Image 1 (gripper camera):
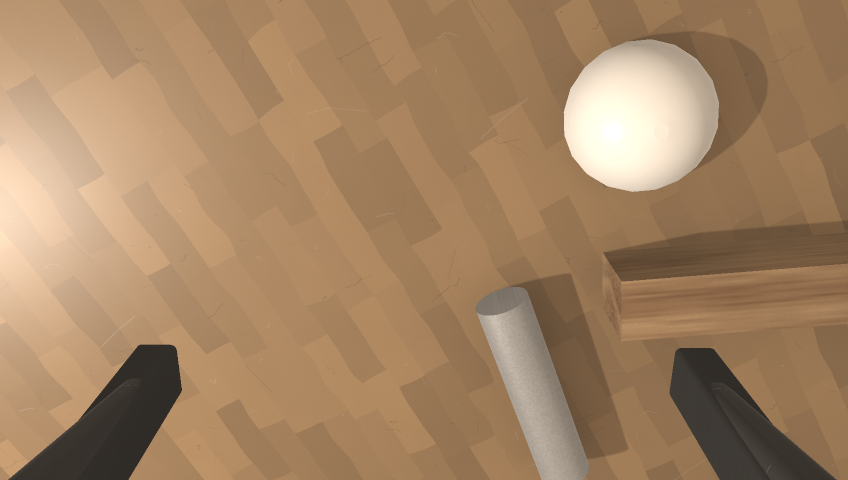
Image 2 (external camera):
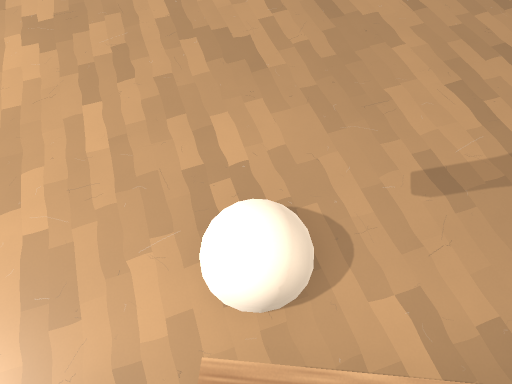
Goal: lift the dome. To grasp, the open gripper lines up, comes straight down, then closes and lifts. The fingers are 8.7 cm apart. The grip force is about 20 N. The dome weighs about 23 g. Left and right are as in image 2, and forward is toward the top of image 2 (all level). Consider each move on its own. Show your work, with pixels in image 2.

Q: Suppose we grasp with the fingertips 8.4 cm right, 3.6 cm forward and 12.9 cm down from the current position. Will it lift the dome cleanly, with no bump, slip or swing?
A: Open fingertips: [185, 176] and [362, 201]
Their height above the table: 1.1 cm
Way in: clear.
Between the pads: nothing. They close 0.3 cm to the side of it.
Answer: No

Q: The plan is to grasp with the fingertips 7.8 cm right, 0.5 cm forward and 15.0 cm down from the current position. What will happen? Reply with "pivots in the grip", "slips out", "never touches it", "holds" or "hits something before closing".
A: Open fingertips: [175, 252] and [351, 281]
Their height above the table: -1.1 cm
Way in: a finger hits the table at [370, 266].
Answer: hits something before closing

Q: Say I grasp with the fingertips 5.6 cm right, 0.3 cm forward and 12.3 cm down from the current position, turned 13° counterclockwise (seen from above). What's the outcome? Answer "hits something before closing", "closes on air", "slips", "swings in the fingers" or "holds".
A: Open fingertips: [102, 251] and [307, 240]
Their height above the table: 1.7 cm
Way in: clear.
The fingers overlap it by 0.9 cm from their tips.
They meet a corner or a slope.
That's too steep for friction to hold.
Answer: slips

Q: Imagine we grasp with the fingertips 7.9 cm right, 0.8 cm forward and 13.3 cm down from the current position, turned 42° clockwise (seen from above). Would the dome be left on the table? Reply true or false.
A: Open fingertips: [207, 183] and [325, 323]
Their height above the table: 0.7 cm
Way in: clear.
The fingers overlap it by 2.0 cm from their tips.
Width at the pads: 5.0 cm
Once gripped, the pads press on it about 15° from head-on.
Weight: about 23 g
Center of mass: [256, 246], 0.2 cm horizontally from the middle of where it's gripped
The pads can hold that.
Answer: false
